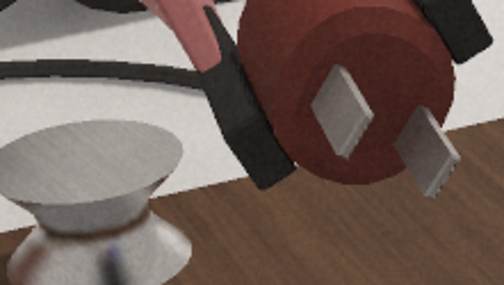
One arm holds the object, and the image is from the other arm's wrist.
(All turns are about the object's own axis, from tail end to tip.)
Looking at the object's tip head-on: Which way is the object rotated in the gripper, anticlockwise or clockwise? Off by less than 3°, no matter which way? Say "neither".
Anticlockwise

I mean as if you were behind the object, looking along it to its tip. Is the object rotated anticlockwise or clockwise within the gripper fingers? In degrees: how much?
Clockwise, 29°

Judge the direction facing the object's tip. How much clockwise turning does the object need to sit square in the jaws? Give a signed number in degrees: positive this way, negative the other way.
+29

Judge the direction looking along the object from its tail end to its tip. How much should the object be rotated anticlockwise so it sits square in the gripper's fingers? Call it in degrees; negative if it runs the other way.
+29
